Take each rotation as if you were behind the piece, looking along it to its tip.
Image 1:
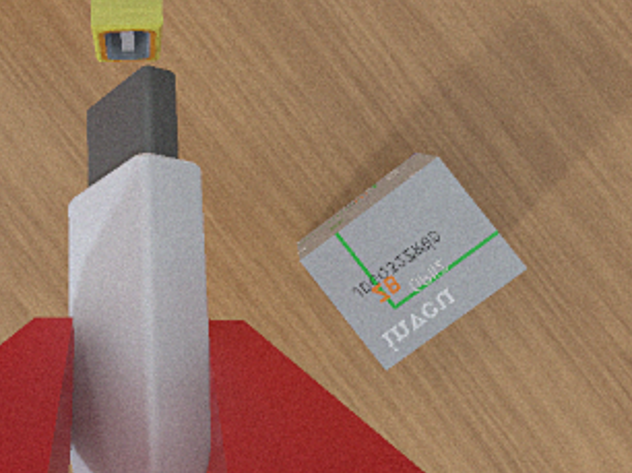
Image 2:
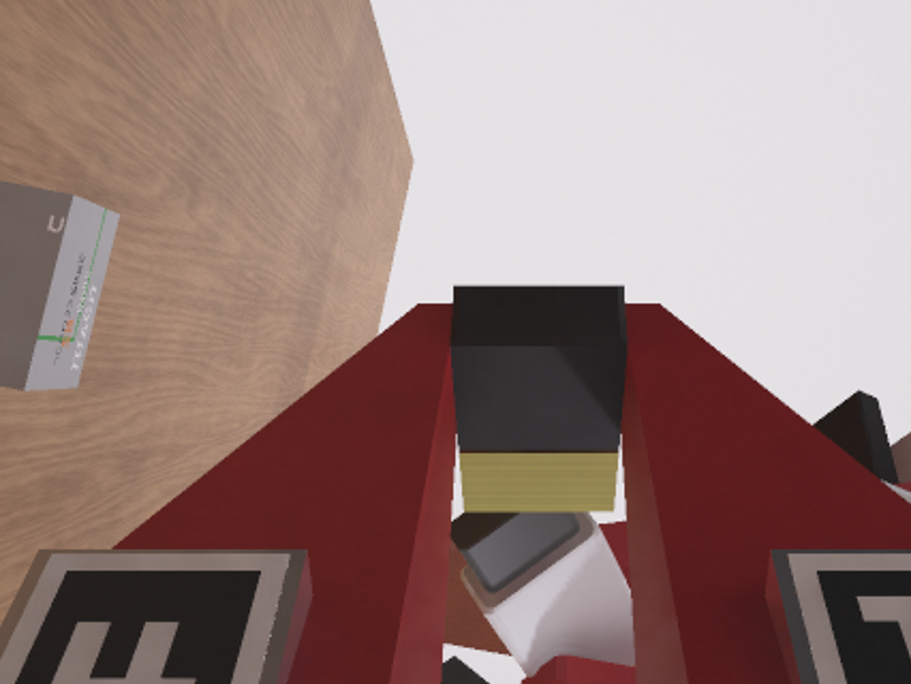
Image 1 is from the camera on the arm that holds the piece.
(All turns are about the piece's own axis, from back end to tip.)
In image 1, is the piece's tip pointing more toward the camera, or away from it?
away

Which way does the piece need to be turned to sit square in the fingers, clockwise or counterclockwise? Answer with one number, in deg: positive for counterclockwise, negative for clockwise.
+31
